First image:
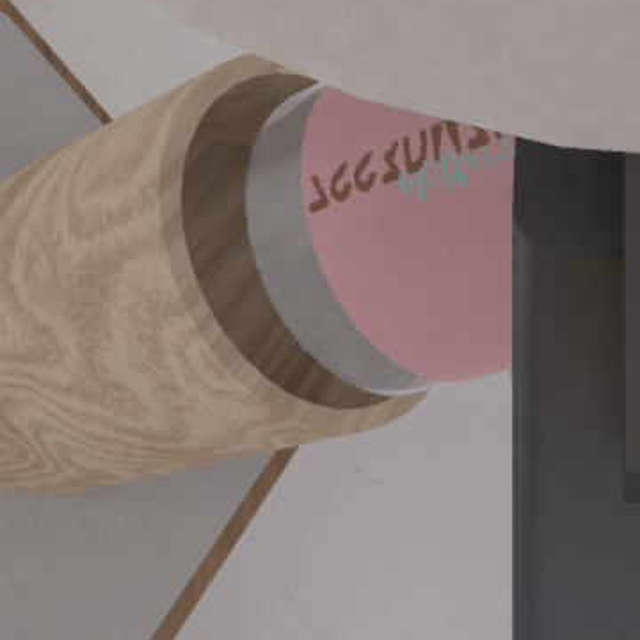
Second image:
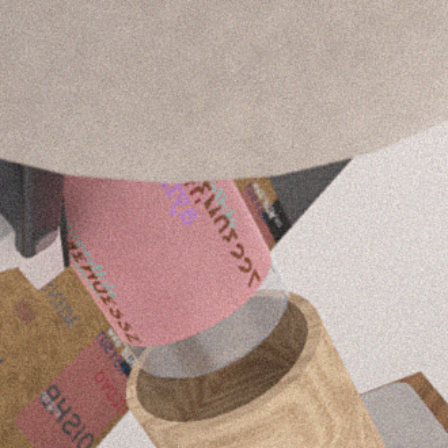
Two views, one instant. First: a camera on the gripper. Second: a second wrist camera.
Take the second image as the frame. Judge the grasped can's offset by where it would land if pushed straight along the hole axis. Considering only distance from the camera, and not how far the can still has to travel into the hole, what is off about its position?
It is too far from the camera

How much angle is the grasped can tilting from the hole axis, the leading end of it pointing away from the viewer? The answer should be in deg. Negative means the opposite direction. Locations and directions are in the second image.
0

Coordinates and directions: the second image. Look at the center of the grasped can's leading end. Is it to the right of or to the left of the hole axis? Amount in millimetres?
Right, 2 mm
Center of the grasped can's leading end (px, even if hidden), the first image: (363, 244)
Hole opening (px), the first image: (329, 240)
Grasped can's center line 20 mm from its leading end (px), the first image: (491, 198)
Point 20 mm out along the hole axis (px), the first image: (449, 197)
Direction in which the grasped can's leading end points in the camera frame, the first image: [-0.81, 0.19, 0.56]
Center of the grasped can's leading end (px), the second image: (211, 326)
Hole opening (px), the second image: (215, 353)
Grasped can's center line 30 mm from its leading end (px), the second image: (146, 218)
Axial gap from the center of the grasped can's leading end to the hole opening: 6 mm
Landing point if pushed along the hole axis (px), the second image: (223, 347)
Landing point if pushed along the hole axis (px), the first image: (325, 257)

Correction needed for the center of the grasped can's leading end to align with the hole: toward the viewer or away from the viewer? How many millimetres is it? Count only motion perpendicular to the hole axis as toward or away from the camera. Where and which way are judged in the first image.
Away, 2 mm

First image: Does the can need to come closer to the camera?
No.
